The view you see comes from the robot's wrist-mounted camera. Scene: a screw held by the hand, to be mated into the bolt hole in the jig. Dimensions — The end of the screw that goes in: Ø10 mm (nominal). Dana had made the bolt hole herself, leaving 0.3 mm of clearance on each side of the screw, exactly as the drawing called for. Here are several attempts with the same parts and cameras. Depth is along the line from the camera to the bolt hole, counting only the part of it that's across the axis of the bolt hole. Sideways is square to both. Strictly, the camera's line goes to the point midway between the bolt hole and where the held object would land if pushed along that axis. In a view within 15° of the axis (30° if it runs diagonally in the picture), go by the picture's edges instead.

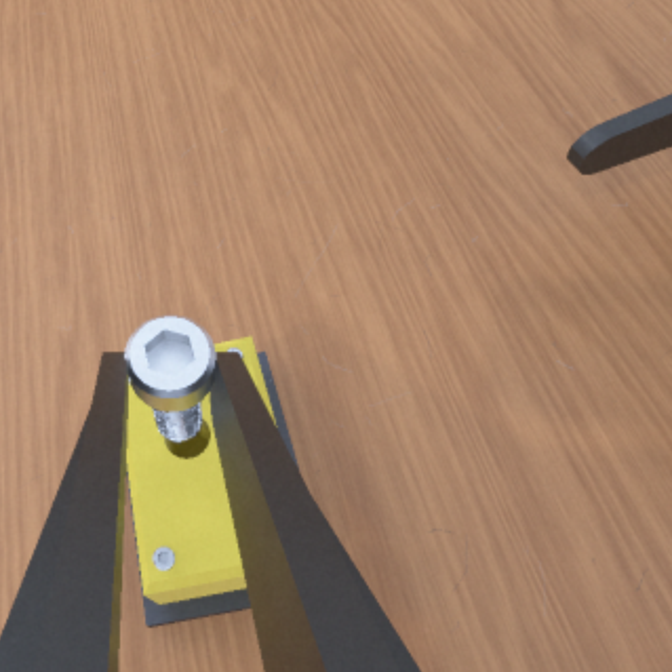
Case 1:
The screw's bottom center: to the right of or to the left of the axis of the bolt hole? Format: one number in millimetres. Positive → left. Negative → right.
0.2
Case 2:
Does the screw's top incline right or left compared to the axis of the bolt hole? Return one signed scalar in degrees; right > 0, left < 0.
5
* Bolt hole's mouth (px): [186, 434]

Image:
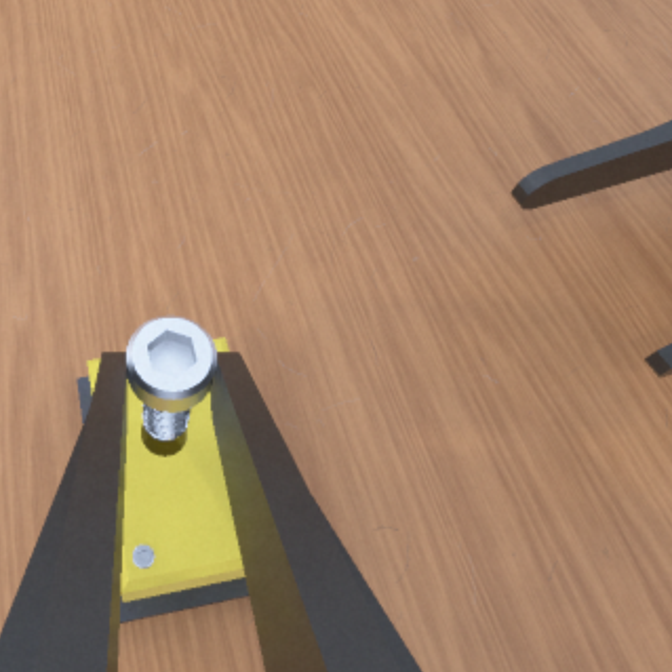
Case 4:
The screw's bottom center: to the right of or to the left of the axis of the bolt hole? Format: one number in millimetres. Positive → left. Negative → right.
0.0
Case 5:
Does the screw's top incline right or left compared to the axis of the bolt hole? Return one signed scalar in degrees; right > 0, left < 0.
0
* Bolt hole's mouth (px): [164, 432]

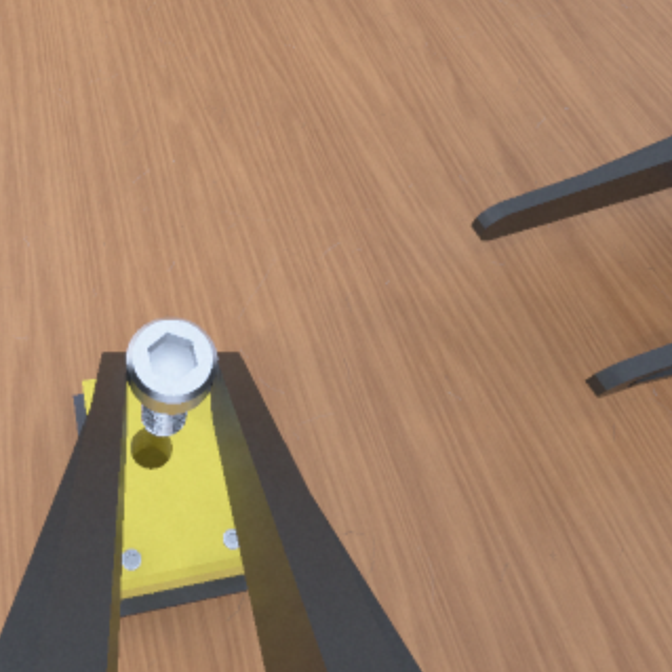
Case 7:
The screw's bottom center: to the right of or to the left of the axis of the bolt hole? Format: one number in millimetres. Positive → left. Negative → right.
-2.3
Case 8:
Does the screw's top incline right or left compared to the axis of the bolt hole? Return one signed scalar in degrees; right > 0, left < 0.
1
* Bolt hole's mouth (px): [151, 447]

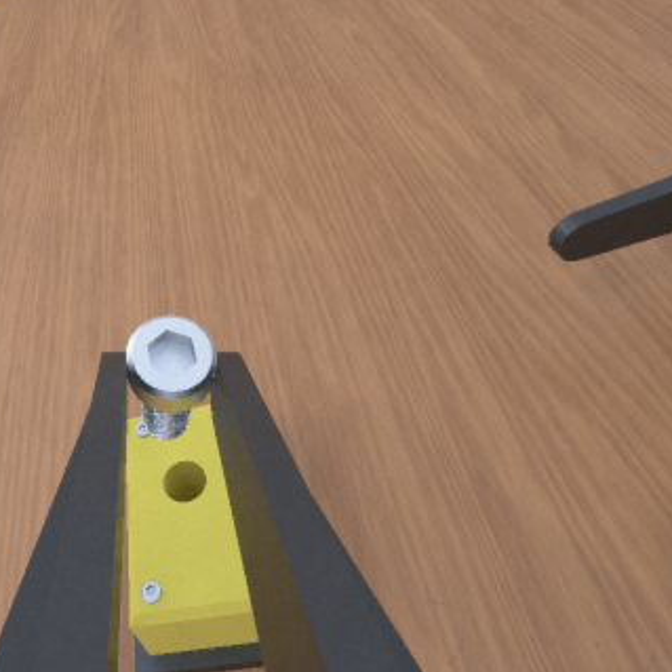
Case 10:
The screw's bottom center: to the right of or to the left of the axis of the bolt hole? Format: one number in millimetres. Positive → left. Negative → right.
-1.3
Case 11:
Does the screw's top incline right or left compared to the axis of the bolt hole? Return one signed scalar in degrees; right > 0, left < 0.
9
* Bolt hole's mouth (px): [184, 481]
